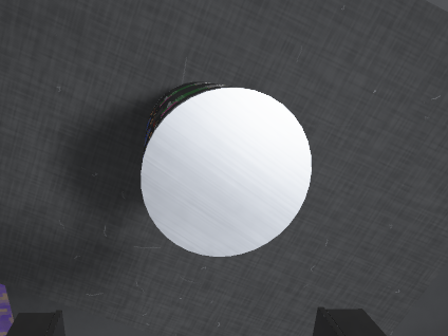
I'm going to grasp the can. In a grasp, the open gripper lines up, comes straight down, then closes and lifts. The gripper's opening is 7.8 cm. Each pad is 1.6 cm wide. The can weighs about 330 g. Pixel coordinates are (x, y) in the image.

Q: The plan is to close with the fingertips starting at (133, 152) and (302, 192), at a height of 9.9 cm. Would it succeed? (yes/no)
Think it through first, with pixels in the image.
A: Way in: clear.
The fingers overlap it by 2.3 cm from their tips.
Width at the pads: 6.5 cm
Once gripped, the pads press on it head-on.
Weight: about 330 g
Center of mass: (206, 151), 0.2 cm horizontally from the middle of where it's gripped
The pads can hold that.
Answer: yes
